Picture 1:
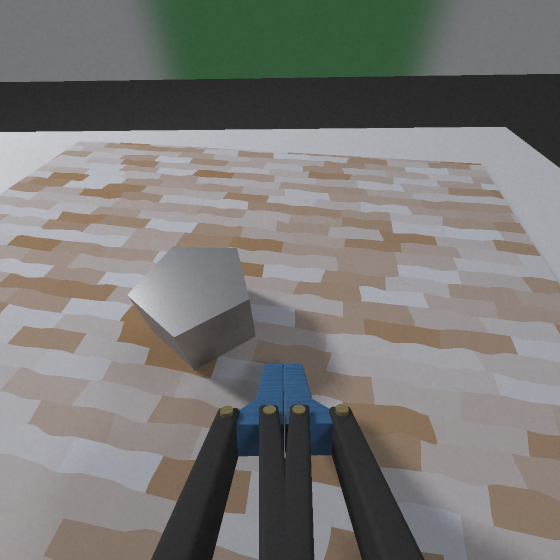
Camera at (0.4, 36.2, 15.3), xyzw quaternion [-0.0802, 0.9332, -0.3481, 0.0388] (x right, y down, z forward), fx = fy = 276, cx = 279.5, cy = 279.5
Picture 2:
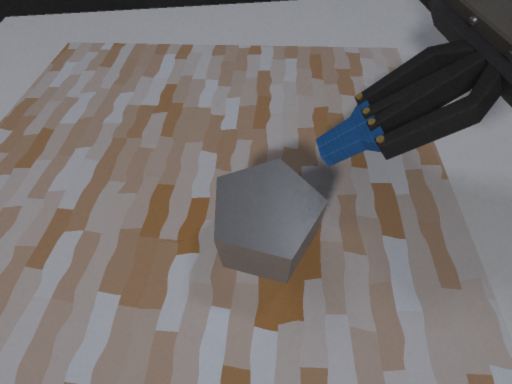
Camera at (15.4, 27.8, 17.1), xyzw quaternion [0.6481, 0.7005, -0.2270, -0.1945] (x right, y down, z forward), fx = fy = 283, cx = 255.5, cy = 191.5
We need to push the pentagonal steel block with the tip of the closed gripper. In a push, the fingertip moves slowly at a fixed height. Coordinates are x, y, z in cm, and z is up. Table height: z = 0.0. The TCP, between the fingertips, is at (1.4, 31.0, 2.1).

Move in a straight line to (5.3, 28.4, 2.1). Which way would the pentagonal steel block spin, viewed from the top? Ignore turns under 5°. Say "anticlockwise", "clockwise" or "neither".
neither

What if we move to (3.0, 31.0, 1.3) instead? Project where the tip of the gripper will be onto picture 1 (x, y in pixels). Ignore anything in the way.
(253, 376)

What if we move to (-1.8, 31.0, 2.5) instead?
(350, 383)

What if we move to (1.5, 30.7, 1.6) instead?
(282, 373)

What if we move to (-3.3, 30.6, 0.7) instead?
(374, 394)
